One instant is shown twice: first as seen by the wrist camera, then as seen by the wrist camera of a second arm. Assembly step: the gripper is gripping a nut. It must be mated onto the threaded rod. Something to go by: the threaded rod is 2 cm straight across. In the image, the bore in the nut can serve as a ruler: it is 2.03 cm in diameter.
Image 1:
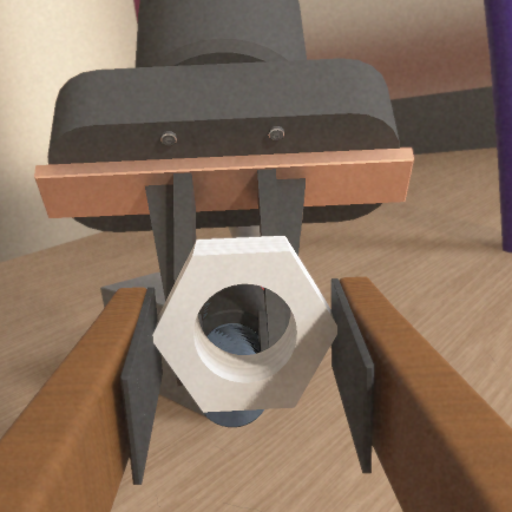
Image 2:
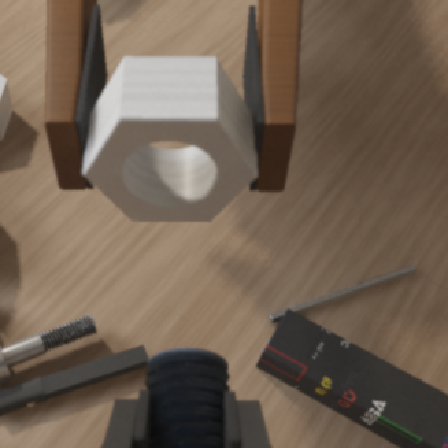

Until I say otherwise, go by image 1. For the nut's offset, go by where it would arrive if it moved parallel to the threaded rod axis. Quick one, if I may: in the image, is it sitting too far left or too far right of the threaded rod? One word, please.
right

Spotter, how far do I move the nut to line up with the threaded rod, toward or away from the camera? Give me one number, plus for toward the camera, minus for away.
-31.3 mm

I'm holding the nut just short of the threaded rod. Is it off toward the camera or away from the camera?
It's off toward the camera.

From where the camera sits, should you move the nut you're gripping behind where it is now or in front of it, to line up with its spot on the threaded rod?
Behind
